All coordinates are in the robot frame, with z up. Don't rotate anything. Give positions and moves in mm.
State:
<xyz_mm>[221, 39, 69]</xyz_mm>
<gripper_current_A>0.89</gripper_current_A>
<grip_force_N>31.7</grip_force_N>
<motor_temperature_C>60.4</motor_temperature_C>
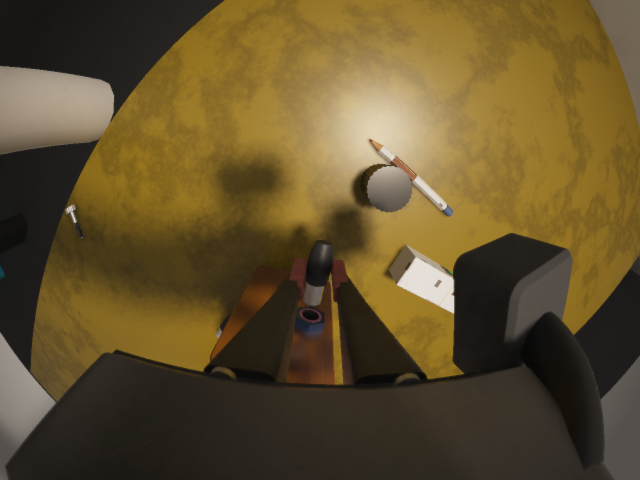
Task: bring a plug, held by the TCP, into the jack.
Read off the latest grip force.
31.7 N
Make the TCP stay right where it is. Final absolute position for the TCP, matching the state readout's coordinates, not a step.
[221, 39, 69]
